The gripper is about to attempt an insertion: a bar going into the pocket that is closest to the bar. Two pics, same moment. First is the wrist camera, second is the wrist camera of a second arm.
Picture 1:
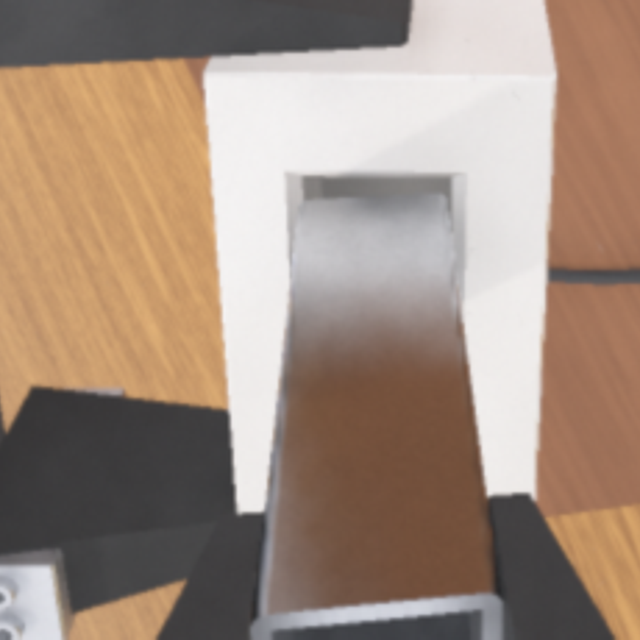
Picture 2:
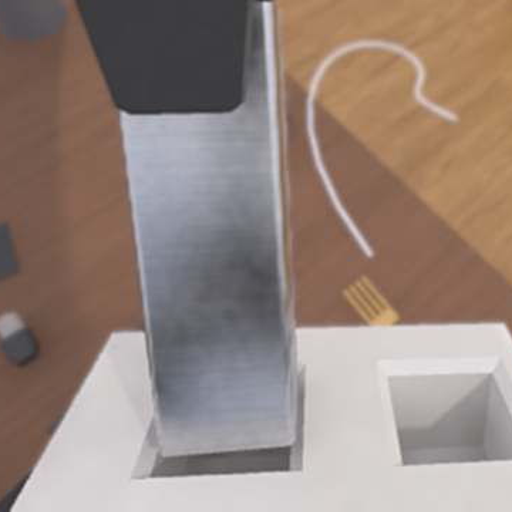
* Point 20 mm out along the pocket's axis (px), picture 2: (223, 307)
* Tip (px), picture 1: (375, 260)
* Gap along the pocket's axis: 1.4 mm
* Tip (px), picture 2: (235, 406)
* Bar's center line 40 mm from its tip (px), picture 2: (216, 169)
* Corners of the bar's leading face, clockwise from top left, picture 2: (185, 375), (298, 366), (295, 445), (156, 457)
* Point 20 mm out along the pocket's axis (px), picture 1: (363, 346)
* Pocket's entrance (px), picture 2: (229, 412)
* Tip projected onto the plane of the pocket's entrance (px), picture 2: (235, 413)
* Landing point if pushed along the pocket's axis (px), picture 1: (375, 254)
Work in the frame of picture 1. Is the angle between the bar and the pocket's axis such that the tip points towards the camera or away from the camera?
Away
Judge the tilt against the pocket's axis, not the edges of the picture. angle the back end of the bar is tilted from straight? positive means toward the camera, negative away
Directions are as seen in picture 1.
+2.8°
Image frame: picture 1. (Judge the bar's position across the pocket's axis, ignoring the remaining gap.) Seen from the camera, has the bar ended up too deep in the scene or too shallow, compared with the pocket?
Too deep
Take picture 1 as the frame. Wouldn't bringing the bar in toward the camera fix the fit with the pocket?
Yes
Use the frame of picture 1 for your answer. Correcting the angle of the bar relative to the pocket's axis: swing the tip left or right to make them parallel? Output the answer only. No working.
Right
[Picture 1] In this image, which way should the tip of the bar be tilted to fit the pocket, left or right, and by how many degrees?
Right, 4.9 degrees
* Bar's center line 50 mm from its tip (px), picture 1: (379, 565)
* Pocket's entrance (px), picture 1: (377, 248)
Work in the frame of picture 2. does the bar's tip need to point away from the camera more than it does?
yes
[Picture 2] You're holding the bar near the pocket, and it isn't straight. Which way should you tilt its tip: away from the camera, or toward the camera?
away
